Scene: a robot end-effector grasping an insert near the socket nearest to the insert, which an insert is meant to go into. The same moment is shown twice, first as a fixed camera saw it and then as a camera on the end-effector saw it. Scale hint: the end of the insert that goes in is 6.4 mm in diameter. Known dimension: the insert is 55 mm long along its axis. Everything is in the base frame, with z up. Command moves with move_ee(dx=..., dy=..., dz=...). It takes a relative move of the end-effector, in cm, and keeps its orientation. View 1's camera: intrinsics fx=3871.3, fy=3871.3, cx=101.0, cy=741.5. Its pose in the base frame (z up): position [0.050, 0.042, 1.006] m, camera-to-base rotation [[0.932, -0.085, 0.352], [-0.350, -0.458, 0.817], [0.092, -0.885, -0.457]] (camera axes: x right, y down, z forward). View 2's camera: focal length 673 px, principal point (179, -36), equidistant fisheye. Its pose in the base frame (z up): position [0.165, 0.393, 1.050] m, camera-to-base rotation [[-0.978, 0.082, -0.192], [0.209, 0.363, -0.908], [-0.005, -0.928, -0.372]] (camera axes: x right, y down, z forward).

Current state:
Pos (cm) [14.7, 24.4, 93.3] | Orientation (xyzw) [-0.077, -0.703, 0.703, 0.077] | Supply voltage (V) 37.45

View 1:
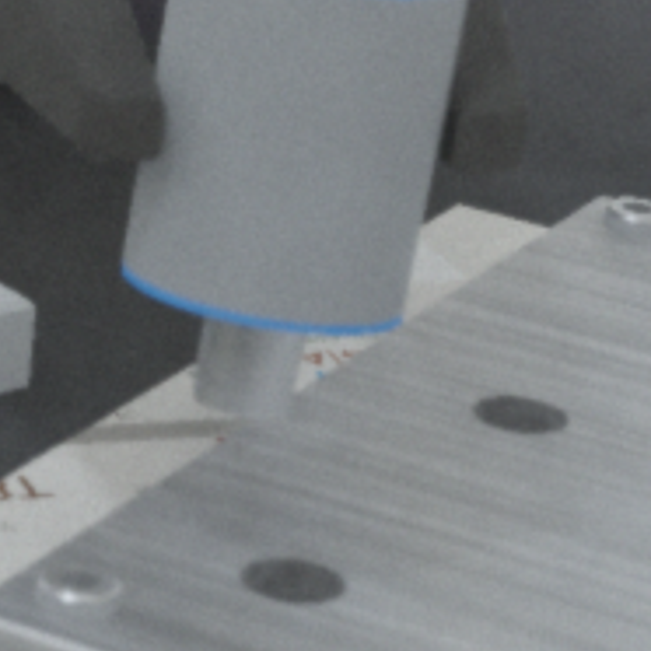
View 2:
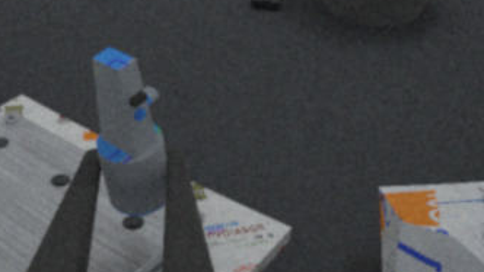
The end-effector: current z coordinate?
93.3 cm
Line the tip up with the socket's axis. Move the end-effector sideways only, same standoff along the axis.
move_ee(dx=0.3, dy=-0.5, dz=0.0)
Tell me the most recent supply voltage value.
37.45 V
